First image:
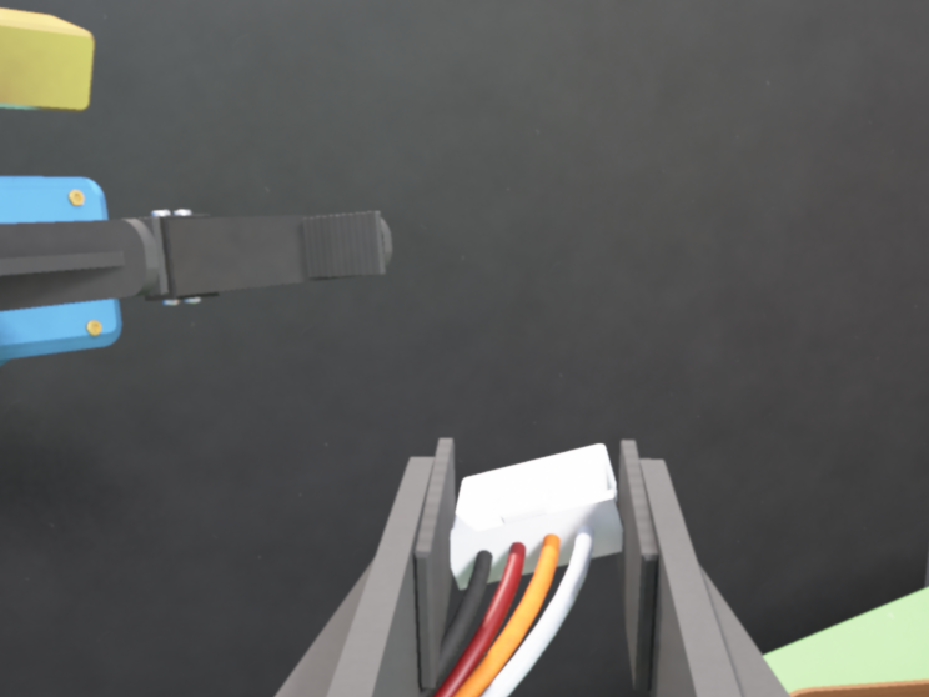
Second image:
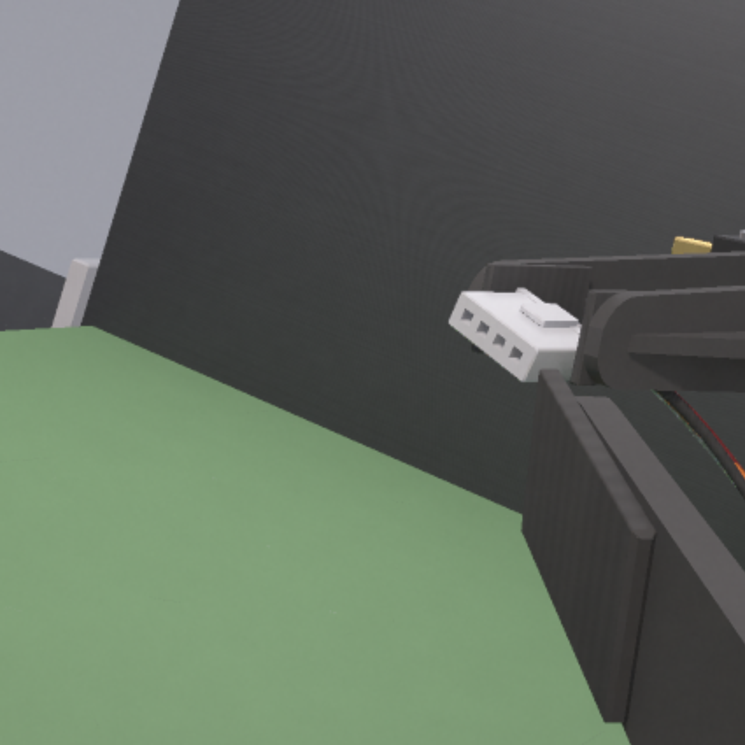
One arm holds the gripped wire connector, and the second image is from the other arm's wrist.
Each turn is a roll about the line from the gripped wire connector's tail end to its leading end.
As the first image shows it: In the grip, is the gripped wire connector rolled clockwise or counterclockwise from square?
counterclockwise

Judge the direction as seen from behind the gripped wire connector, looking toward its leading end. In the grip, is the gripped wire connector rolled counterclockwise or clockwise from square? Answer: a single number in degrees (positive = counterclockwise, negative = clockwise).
17

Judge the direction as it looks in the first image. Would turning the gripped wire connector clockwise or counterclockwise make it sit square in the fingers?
clockwise
